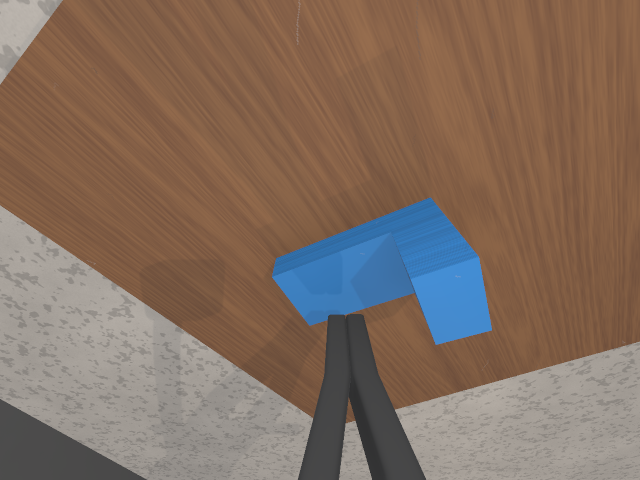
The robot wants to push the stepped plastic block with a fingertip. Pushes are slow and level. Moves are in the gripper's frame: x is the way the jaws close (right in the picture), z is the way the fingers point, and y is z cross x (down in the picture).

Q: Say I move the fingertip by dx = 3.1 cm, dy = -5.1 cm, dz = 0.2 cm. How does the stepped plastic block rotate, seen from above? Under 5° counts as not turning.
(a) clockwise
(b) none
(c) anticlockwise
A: a

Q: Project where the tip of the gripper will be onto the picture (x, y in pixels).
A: [435, 239]

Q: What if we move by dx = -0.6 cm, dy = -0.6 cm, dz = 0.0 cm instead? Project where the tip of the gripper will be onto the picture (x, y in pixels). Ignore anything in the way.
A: [331, 322]
